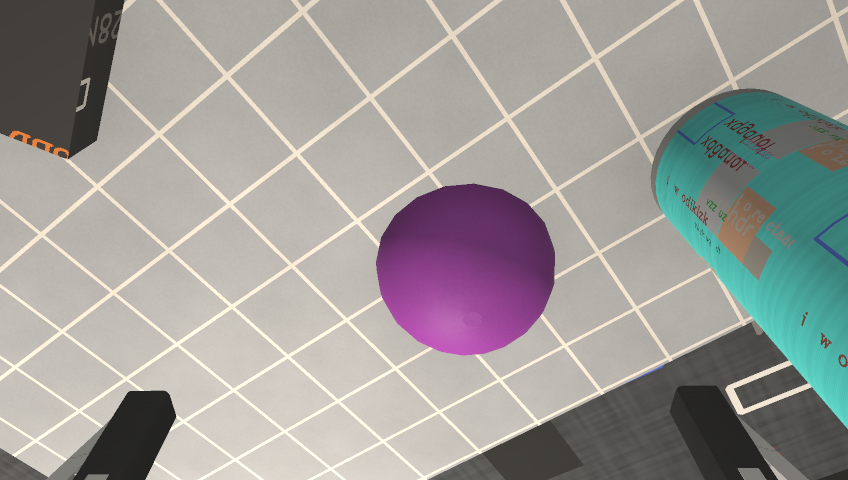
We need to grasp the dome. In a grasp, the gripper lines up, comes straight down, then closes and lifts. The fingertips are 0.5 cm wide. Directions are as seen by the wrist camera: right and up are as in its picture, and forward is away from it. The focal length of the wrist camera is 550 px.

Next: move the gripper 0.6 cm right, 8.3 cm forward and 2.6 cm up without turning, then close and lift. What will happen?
It slips out of the fingers as they lift.

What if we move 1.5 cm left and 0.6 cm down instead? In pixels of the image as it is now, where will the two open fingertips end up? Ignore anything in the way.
[93, 433] and [591, 428]

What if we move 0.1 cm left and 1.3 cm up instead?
[168, 337] and [666, 333]

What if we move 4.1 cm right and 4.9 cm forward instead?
[398, 351] and [738, 348]

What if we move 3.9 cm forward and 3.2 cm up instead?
[241, 236] and [604, 233]
